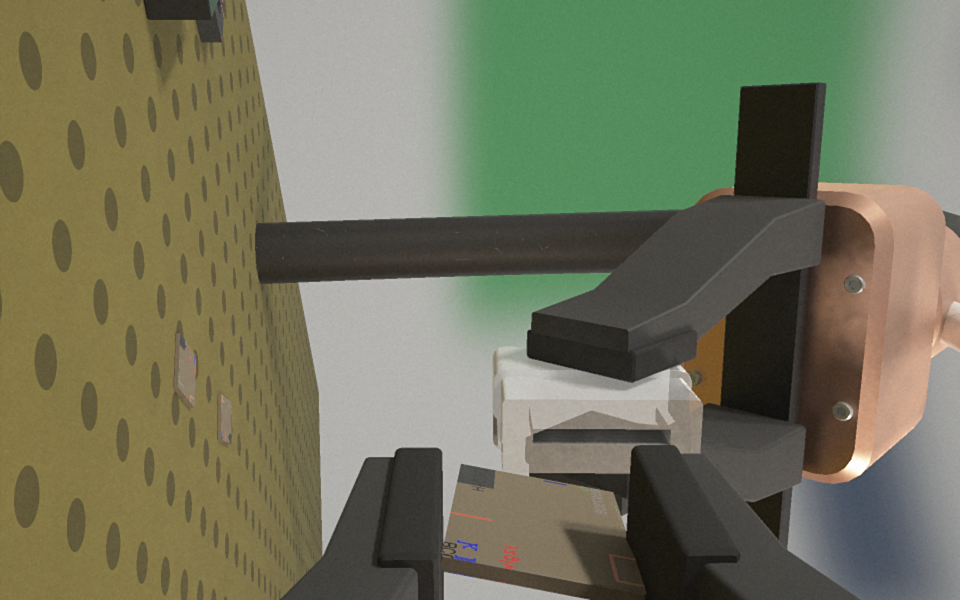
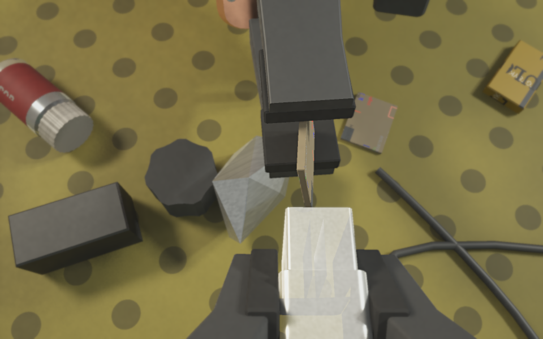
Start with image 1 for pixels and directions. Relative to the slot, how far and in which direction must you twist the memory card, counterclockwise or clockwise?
Twist it 9.8° counterclockwise.

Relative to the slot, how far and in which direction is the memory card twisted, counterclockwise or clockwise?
It's twisted 9.8° clockwise.

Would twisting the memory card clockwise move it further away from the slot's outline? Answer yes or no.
Yes

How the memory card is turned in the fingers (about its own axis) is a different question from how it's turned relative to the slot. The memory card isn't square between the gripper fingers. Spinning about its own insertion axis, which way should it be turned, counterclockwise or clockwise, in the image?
counterclockwise

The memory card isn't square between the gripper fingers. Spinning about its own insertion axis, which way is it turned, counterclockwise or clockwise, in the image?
clockwise

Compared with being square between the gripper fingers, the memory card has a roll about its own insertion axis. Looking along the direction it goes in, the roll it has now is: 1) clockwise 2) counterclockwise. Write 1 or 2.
1

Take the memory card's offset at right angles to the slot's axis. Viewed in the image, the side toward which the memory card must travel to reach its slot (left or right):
Right

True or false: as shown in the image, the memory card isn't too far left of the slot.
False

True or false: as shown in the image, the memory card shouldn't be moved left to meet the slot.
True

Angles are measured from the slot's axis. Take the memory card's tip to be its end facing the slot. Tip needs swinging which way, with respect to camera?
Toward the camera.
